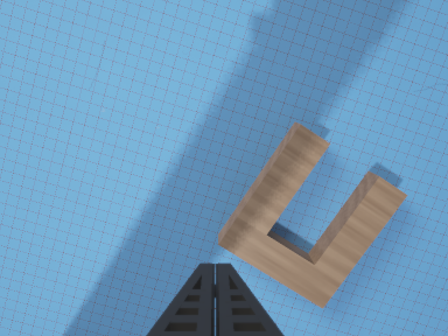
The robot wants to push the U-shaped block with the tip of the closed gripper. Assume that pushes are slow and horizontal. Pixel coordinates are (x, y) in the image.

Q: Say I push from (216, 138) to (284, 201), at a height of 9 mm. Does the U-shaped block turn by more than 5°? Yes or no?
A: No
